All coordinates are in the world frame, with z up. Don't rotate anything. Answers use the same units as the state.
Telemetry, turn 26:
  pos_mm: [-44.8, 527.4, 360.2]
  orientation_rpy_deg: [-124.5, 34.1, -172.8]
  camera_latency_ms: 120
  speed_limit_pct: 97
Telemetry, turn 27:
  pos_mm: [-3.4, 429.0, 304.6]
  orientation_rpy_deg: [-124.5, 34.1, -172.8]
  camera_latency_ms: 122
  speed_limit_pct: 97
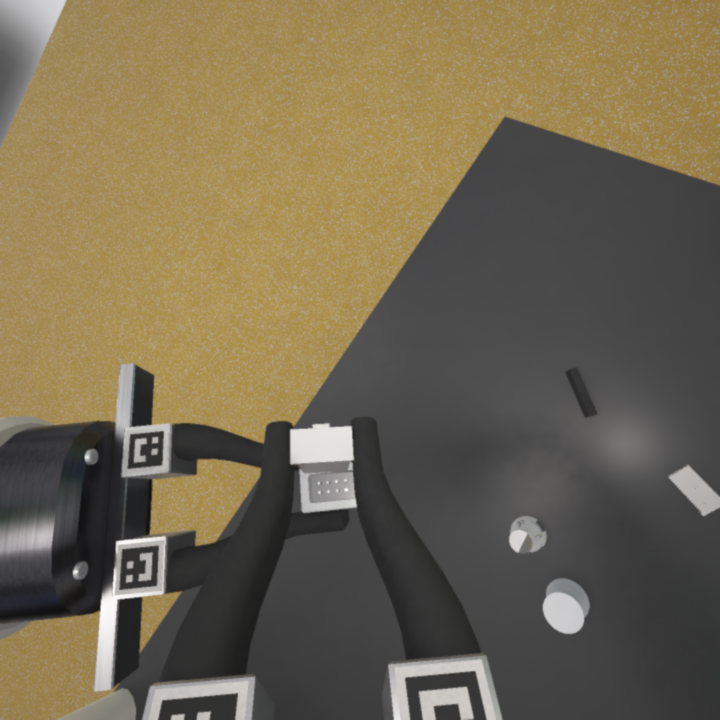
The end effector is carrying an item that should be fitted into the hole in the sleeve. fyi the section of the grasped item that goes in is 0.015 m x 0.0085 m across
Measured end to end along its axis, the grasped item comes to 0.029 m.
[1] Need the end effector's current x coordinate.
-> -3.4

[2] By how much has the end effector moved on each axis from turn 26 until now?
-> [41.4, -98.4, -55.6]
